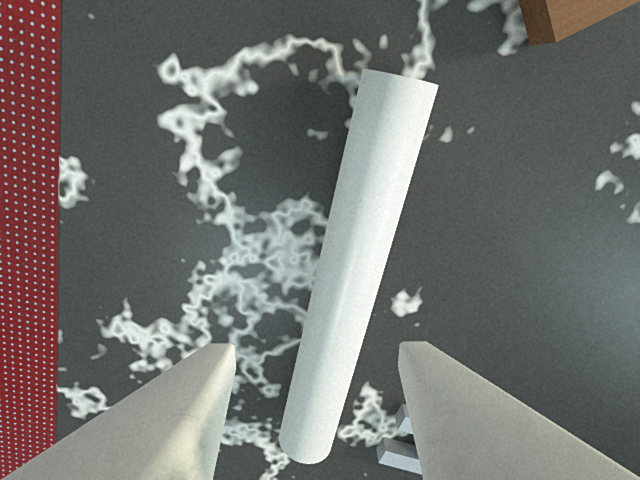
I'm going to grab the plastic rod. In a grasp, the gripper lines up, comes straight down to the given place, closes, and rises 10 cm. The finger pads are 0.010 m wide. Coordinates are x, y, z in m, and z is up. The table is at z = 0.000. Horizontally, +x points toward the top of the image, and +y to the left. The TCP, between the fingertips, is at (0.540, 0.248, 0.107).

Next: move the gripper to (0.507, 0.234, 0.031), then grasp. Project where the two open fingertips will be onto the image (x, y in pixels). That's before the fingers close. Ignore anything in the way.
(295, 313) and (391, 312)

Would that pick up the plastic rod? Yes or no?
No

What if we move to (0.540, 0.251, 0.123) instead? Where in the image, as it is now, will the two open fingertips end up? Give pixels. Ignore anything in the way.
(212, 395) and (398, 393)
